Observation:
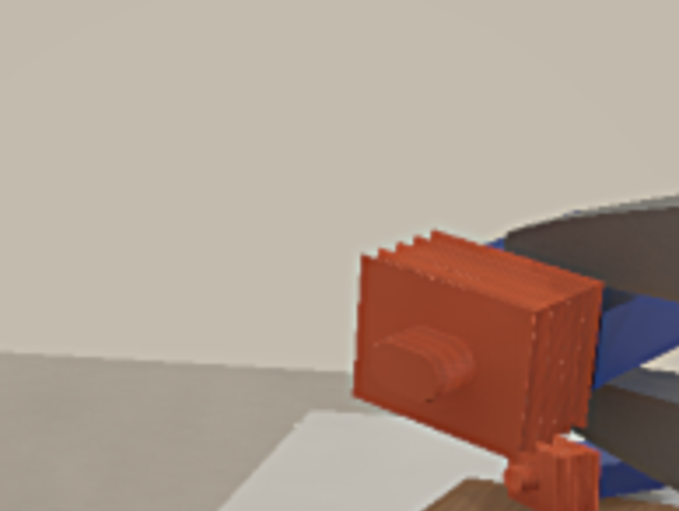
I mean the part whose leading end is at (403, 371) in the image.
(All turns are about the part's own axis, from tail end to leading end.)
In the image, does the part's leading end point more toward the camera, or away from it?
Toward
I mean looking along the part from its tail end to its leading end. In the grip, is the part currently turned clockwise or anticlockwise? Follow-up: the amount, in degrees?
Anticlockwise, 9 degrees
